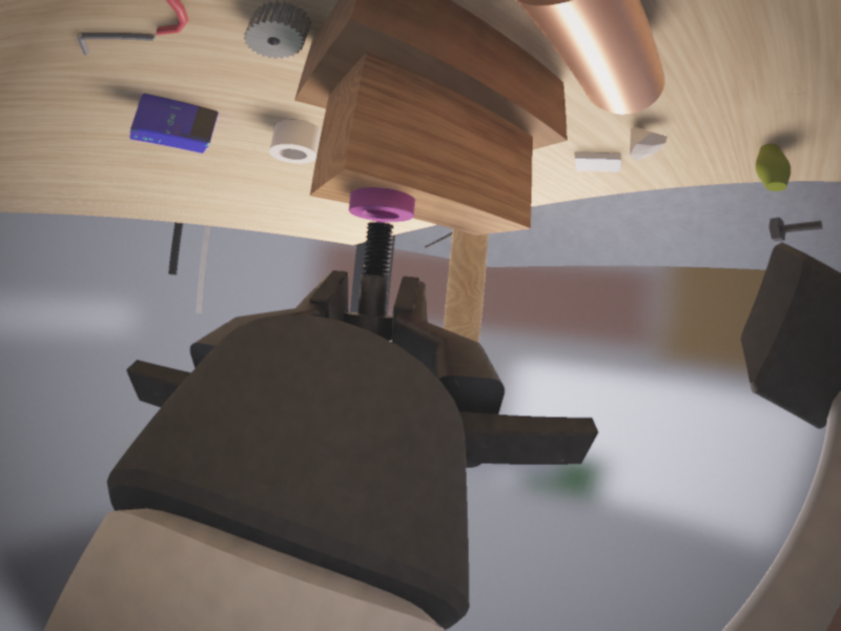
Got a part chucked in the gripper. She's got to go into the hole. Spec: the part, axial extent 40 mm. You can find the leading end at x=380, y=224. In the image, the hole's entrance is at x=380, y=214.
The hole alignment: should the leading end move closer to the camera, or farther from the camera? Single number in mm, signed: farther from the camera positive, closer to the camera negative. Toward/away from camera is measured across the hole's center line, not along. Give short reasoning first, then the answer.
Leading end at x=380, y=224, hole at x=380, y=214
Gap along the axis ≈ 3.4 mm
Pushed straight in, it lands at x=381, y=214
Its miss has a component of 0.0 px farther from the camera
Scale that way ≈ 0.67 px/mm
Offset = 0.0 / 0.67 = 0.0 mm
Final answer: 0.0

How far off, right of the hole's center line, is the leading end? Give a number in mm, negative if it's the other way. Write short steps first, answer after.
Leading end at x=380, y=224, hole at x=380, y=214
Gap along the axis ≈ 3.4 mm
Pushed straight in, it lands at x=381, y=214
Its miss has a component of 0.9 px right
Scale that way ≈ 2.86 px/mm
Offset = 0.9 / 2.86 = 0.3 mm
Final answer: 0.3

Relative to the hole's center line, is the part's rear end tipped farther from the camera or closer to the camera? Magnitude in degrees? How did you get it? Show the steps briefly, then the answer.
If it were straight, the part would be seen about 78° from end-on
It's seen about 78° from end-on
Its rear end leans 78 - 78 = 0°
Final answer: 0°
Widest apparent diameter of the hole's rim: 32 px
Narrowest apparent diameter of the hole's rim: 7 px
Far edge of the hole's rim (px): x=380, y=218
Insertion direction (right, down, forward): [0.09, -0.99, -0.04]
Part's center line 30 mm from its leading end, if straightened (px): x=371, y=310
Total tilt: 0°
